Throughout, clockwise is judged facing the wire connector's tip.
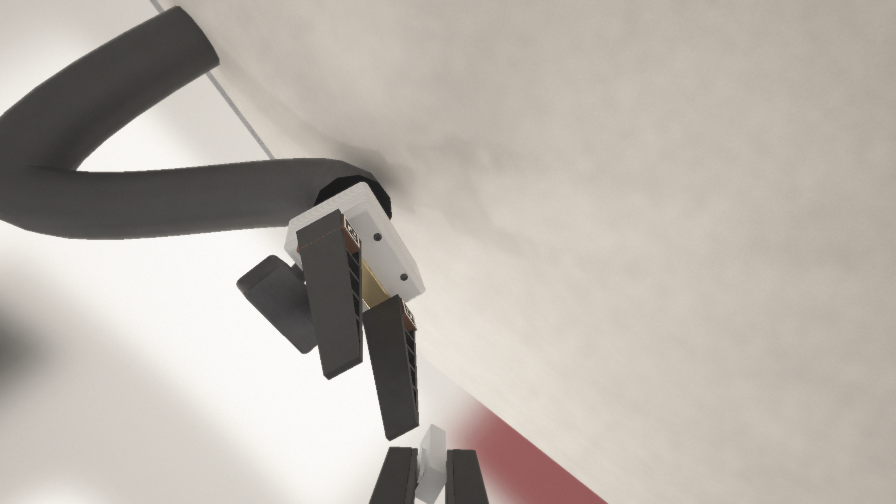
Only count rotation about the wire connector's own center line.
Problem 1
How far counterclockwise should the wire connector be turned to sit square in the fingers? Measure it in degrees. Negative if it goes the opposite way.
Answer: -26.8

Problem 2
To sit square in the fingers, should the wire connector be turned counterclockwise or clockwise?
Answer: Clockwise
